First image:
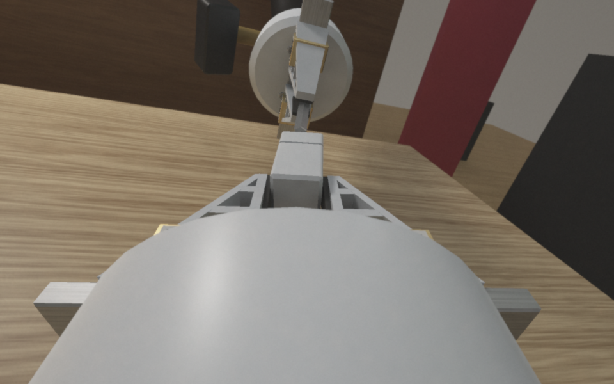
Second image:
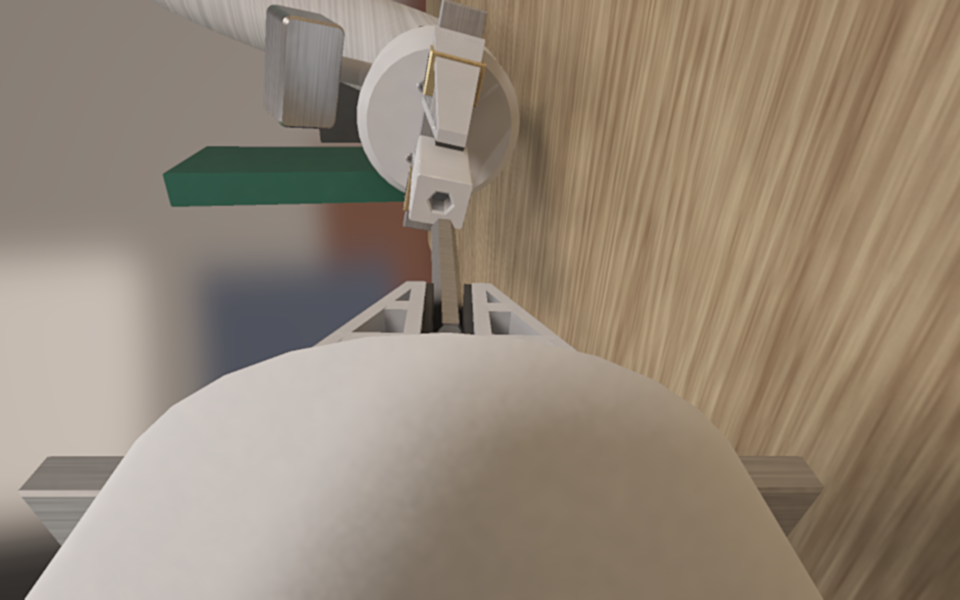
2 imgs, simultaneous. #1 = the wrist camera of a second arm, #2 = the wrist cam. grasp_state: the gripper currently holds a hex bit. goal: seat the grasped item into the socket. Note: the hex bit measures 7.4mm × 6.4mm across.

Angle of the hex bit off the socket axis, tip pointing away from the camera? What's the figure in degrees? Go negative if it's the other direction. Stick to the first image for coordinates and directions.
0
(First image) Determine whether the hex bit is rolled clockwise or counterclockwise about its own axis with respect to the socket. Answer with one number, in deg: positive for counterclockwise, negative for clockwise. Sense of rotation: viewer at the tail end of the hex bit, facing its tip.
+6
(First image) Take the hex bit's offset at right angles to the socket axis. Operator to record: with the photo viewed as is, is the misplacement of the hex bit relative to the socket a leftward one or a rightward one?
Leftward
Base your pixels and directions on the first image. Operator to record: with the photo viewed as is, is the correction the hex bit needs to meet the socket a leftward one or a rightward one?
Rightward
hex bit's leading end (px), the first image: [299, 133]
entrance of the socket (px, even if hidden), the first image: [301, 152]
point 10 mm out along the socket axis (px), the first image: [303, 142]
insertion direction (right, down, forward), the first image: [-0.05, 0.57, -0.82]
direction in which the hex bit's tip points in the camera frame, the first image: [-0.04, 0.56, -0.82]
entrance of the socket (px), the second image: [440, 203]
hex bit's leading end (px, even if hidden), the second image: [443, 227]
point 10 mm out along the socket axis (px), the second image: [441, 217]
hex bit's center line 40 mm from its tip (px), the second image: [448, 312]
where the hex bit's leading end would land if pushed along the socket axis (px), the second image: [441, 197]
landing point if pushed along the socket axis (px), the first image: [296, 151]
